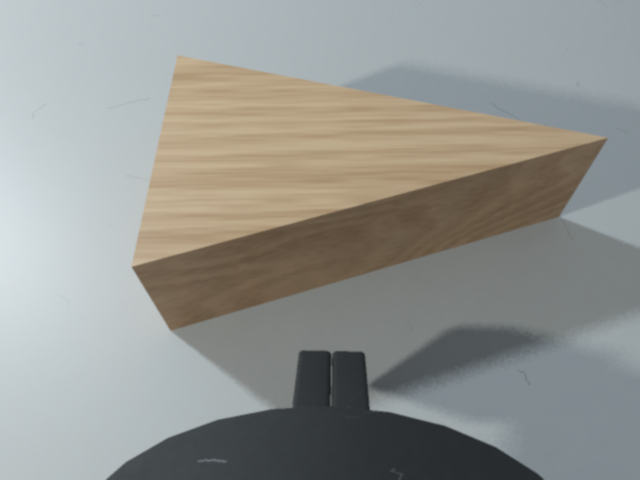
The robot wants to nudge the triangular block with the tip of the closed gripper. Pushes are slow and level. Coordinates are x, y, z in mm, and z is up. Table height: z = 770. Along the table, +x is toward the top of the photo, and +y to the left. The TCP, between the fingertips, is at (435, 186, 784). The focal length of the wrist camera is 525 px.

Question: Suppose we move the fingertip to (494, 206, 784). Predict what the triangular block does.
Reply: It slides, and turns clockwise by about 30° (seen from above).

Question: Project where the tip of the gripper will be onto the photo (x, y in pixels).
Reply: (262, 182)

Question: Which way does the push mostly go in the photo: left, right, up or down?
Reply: up

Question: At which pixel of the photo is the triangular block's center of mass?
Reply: (309, 185)

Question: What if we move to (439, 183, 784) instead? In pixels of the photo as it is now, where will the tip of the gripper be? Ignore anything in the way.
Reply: (341, 358)
